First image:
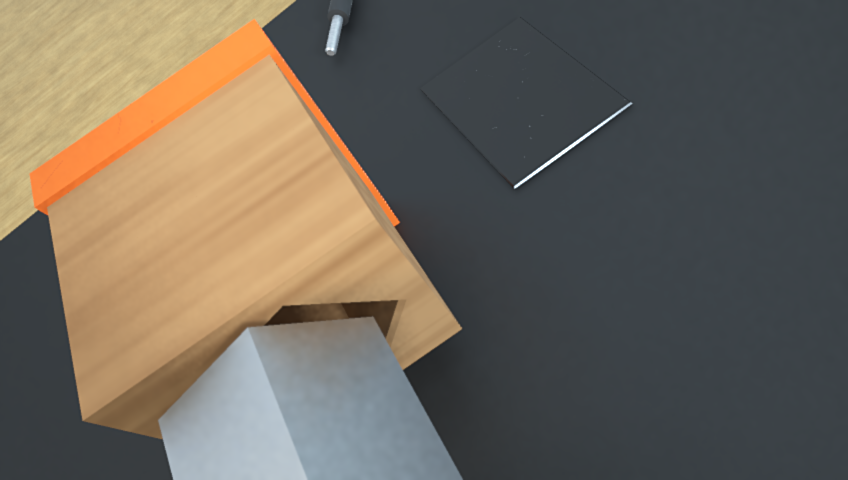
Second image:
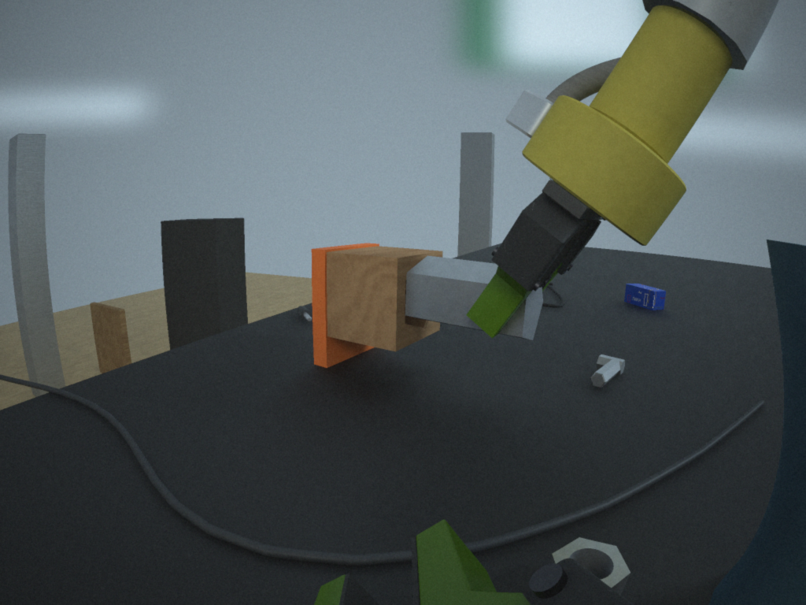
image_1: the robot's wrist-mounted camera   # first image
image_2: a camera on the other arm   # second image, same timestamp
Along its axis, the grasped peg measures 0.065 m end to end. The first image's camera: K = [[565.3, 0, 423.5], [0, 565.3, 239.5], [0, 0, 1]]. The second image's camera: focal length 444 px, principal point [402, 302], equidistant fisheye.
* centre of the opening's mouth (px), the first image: [310, 365]
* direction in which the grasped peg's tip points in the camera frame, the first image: [-0.47, -0.70, 0.53]
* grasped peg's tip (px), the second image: [420, 289]
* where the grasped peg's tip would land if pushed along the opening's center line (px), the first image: [276, 370]
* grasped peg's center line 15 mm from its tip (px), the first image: [311, 458]
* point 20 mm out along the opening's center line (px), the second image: [452, 302]
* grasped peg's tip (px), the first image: [279, 380]
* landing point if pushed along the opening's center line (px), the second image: [417, 289]
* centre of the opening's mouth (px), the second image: [420, 297]

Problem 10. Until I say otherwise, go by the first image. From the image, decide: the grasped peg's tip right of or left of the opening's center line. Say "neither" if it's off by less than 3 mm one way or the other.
left

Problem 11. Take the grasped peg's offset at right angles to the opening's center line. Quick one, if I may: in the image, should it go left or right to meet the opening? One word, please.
right
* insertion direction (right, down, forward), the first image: [-0.48, -0.69, 0.55]
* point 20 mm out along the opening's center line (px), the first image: [355, 463]
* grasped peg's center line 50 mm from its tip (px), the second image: [505, 303]

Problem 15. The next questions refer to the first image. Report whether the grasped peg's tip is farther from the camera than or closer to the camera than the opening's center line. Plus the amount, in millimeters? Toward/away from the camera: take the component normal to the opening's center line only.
closer, 4 mm

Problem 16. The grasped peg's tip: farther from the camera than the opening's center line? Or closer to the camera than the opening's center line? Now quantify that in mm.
closer, 4 mm

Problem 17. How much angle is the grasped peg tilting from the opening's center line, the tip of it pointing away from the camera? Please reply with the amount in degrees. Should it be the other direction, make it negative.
-1

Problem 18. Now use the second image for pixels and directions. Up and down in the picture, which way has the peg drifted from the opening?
Up

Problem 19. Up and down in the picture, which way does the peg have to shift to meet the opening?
Down

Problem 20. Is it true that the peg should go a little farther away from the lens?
Yes

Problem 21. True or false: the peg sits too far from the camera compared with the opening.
False
